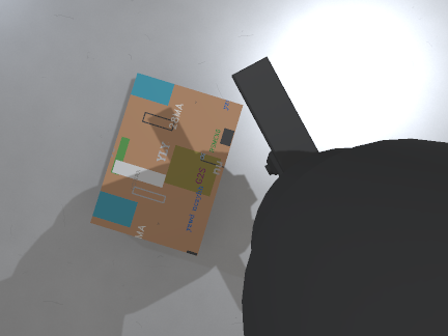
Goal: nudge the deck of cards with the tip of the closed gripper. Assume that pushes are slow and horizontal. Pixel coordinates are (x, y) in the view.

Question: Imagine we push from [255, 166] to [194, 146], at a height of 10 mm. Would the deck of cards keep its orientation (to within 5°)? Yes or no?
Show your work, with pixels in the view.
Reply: In the view, it goes mostly left.
The center of mass is at [169, 161].
The push's line passes above the center of mass.
Pushing left, above the center of mass, turns it counterclockwise.
Answer: No
